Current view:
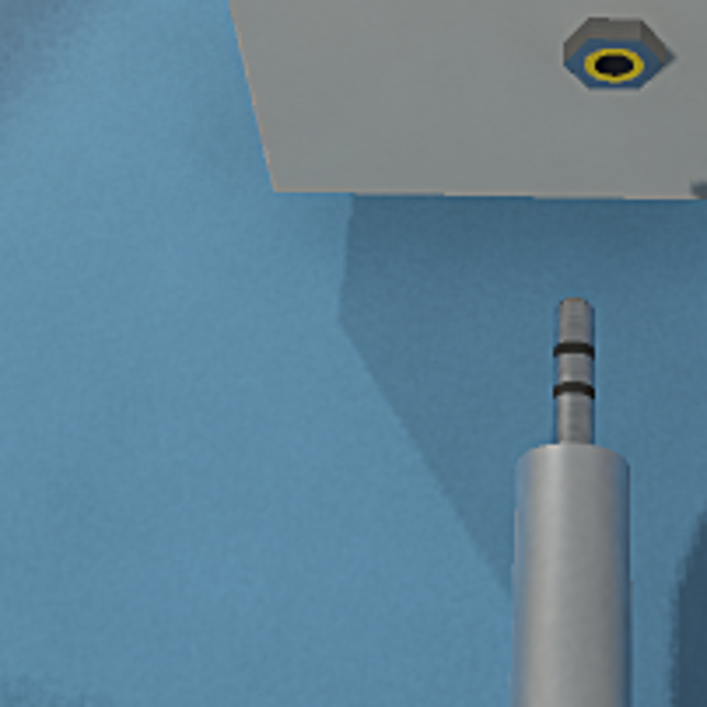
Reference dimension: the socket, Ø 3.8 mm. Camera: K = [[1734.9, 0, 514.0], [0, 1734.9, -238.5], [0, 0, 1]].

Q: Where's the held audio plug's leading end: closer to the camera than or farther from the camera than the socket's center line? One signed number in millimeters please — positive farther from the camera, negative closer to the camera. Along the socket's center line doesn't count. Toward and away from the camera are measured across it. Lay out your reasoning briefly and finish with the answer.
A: Tip at (574, 304), socket at (614, 65)
Gap along the axis ≈ 22.7 mm
Pushed straight in, it lands at (576, 81)
Its miss has a component of 16.5 px farther from the camera
Scale that way ≈ 5.91 px/mm
Offset = 16.5 / 5.91 = 2.8 mm
=> 2.8

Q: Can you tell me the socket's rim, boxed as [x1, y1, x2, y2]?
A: [594, 53, 634, 76]

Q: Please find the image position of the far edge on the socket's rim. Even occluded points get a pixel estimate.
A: (614, 76)

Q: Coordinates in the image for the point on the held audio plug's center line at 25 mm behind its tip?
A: (571, 610)

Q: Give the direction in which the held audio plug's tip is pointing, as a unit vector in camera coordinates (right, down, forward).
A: [0.03, -0.72, 0.69]

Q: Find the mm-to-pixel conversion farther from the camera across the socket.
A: 6.0

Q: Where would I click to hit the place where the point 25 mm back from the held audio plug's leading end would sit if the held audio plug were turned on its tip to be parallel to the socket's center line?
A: (571, 610)

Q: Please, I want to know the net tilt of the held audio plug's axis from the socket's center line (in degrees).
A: 0°
